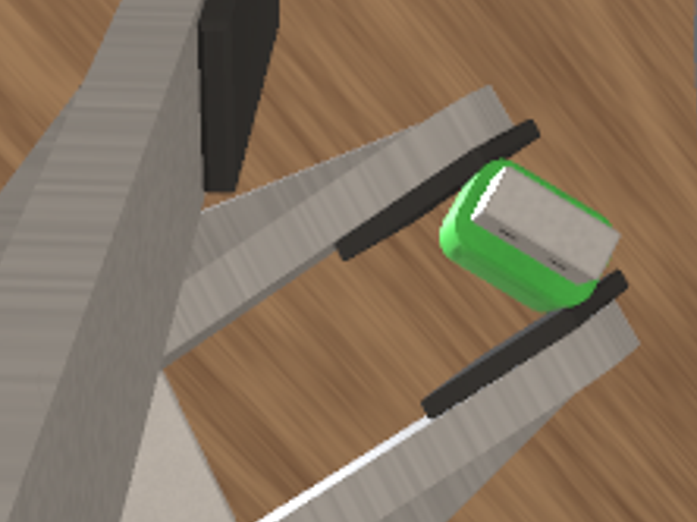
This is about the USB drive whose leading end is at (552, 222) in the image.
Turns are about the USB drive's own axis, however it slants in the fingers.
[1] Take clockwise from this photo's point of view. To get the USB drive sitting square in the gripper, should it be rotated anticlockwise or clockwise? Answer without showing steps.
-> Clockwise
